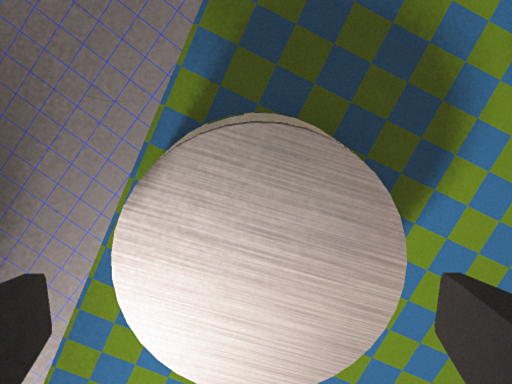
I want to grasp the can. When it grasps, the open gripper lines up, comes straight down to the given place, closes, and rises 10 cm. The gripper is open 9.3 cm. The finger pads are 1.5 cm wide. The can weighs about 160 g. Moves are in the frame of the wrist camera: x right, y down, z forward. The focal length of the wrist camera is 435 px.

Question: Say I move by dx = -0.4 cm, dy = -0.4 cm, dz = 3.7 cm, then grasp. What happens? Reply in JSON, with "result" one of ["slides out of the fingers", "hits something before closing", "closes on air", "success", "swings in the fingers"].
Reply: {"result": "hits something before closing"}
